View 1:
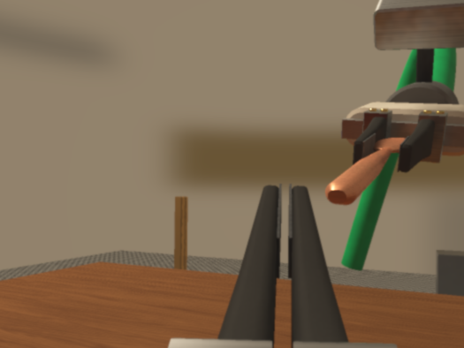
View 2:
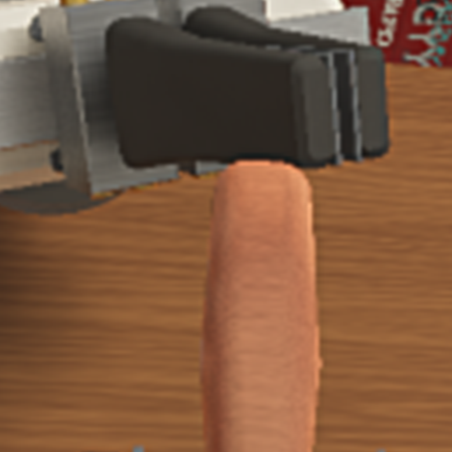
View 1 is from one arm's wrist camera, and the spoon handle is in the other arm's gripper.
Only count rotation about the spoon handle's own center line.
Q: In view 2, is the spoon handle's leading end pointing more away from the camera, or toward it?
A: away
